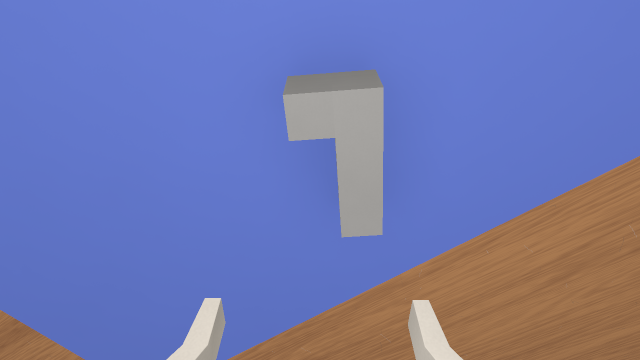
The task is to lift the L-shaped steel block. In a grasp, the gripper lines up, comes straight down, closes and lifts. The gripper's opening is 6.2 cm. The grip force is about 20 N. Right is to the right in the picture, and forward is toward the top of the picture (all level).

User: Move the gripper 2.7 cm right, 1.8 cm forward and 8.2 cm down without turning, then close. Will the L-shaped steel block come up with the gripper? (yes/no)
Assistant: yes

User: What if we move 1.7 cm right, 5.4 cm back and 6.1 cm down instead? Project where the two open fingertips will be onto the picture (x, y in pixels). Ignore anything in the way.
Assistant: (293, 287) and (407, 288)

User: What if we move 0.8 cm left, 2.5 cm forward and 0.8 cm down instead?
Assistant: (193, 237) and (389, 239)
